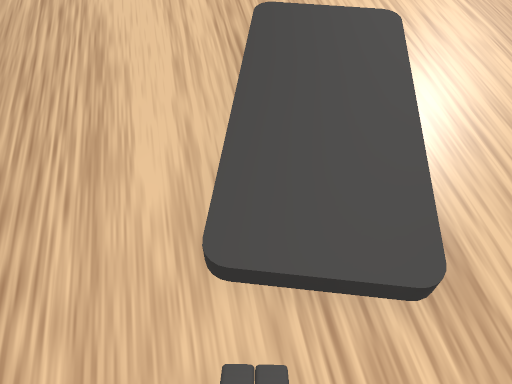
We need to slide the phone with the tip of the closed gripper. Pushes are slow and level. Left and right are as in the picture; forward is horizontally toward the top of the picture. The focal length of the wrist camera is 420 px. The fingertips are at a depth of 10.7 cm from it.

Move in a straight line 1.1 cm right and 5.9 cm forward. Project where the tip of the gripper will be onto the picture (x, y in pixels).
[287, 198]

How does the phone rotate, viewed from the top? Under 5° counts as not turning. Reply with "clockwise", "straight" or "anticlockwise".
straight
